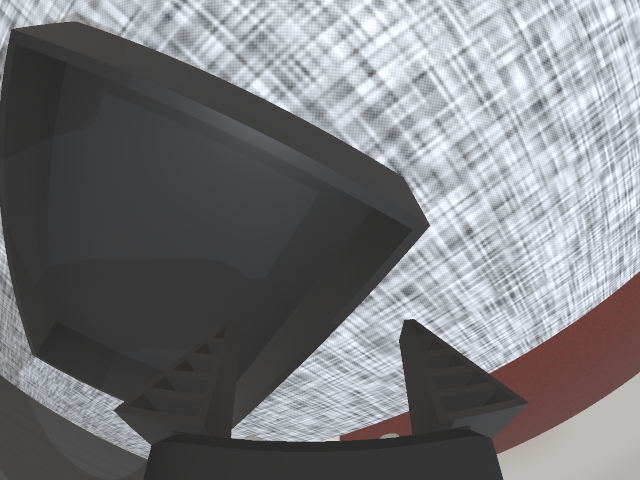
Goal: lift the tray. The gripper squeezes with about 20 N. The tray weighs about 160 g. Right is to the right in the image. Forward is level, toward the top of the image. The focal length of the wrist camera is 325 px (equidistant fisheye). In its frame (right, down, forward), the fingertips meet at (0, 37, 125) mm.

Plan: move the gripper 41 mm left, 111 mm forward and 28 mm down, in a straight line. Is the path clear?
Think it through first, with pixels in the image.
Path of the gripper's tip: (319, 333) to (192, 25)
Height above the table: 34 mm to 6 mm
After 28 mm, a finger hits the tray at (391, 268).
Answer: No

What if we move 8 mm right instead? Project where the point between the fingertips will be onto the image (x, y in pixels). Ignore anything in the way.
(339, 333)

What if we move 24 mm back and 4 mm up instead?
(319, 372)
